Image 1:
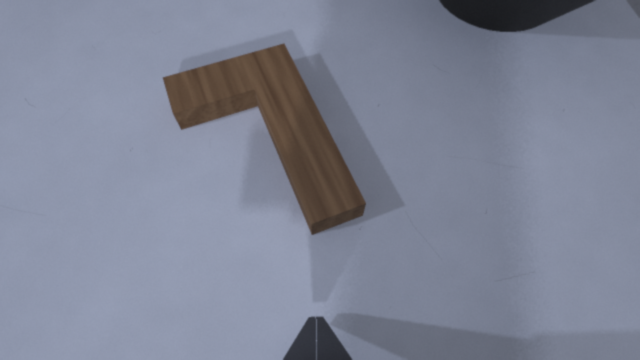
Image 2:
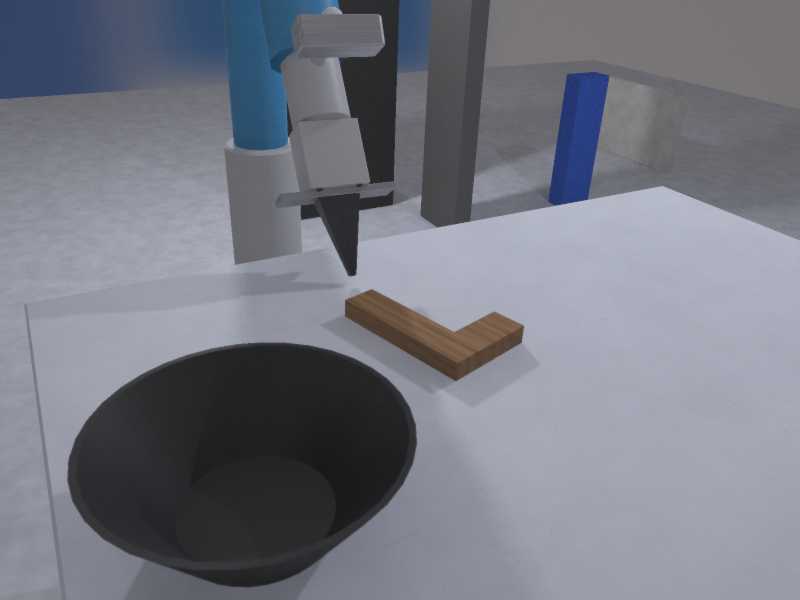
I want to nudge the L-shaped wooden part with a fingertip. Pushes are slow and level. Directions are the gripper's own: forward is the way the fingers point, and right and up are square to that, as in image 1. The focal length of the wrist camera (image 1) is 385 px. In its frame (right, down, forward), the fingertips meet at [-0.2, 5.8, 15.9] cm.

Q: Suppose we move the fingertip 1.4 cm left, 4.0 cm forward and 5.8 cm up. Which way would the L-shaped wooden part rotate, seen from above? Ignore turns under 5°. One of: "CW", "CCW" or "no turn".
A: no turn

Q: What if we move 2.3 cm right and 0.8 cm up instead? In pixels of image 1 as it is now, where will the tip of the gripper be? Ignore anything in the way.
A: [371, 301]

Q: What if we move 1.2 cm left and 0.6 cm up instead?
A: [285, 308]
